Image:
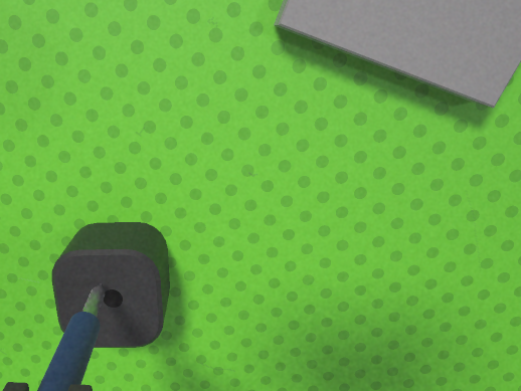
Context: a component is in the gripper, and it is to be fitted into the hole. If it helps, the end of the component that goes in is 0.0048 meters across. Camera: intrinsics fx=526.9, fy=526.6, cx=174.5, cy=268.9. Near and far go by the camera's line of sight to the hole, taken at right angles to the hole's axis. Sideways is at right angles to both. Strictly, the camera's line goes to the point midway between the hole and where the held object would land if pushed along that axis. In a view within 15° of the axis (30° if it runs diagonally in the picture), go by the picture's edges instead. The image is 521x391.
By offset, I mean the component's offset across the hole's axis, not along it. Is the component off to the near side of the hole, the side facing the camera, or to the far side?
near
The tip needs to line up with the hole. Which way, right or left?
right
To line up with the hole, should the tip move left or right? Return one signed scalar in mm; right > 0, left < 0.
6
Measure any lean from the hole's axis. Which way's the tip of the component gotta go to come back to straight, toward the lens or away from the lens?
Toward
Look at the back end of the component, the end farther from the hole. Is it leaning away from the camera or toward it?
Toward it
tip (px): (101, 284)
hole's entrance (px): (112, 298)
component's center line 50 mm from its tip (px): (69, 362)
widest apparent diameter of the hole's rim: 20 px
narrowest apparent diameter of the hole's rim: 18 px
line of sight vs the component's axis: 26°
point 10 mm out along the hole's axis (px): (107, 312)
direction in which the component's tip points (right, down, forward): [0.03, -0.38, 0.92]
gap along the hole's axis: 2 mm
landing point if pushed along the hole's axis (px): (102, 282)
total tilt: 3°
